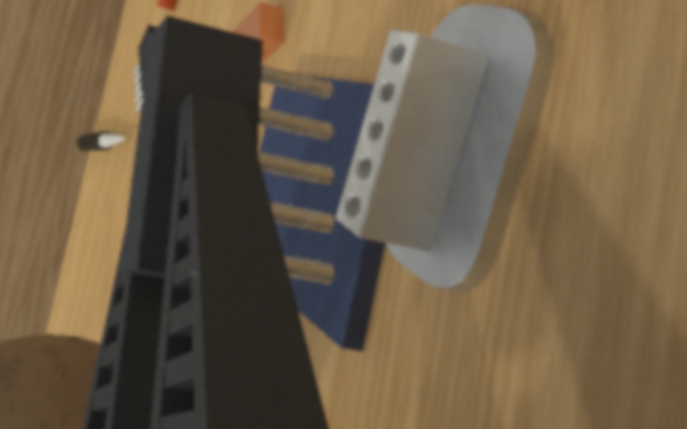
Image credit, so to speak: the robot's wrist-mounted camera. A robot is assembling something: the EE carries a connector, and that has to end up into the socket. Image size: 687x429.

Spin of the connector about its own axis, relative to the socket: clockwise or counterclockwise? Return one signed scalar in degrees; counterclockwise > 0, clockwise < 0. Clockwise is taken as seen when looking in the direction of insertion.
28

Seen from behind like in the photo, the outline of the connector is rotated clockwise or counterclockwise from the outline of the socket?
counterclockwise

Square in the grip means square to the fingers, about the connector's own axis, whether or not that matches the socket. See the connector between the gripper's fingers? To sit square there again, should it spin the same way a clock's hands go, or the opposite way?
It should spin the opposite way to a clock's hands, by 12°.

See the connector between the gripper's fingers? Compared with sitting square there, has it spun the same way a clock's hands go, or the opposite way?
It has spun the same way as a clock's hands, by 12°.

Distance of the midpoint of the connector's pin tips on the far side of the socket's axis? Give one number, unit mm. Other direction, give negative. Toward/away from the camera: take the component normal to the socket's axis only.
-11.9

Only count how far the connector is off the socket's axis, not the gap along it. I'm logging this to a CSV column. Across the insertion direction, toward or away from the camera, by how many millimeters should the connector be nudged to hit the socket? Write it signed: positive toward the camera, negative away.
-11.9

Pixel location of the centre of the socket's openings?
(374, 129)

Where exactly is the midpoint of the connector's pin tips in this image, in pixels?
(328, 175)

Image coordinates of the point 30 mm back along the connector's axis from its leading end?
(168, 141)

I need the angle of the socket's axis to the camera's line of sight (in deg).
55°

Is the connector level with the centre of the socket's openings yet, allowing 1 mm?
no

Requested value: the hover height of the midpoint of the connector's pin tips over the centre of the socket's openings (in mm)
15.5 mm

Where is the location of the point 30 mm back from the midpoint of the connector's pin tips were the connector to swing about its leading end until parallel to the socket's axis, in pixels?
(169, 138)

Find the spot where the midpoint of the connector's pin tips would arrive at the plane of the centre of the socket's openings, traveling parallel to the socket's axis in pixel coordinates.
(403, 193)
